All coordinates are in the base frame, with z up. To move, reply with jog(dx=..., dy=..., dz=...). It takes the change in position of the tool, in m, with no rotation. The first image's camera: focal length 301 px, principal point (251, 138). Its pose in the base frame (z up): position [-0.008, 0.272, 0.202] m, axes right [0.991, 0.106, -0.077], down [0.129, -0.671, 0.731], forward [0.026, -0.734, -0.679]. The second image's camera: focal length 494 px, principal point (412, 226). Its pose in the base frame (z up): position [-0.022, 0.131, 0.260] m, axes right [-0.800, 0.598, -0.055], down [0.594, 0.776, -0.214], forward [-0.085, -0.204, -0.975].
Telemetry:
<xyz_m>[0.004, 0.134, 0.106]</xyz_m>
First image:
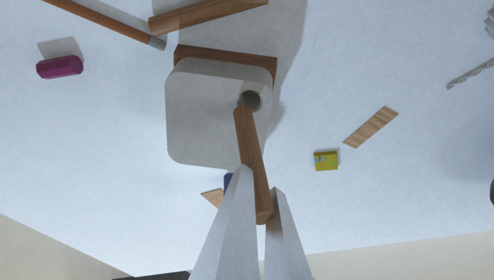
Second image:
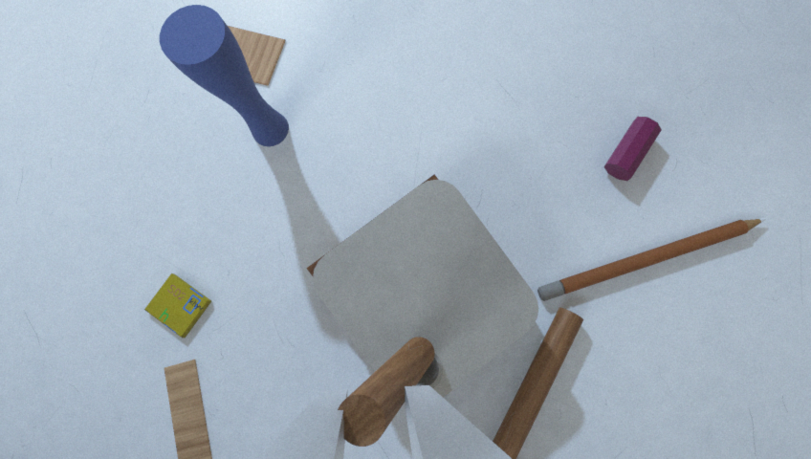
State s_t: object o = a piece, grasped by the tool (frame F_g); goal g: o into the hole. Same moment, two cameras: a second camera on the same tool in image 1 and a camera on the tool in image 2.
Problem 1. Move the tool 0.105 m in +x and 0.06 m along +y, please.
jog(dx=0.105, dy=0.060, dz=0.000)
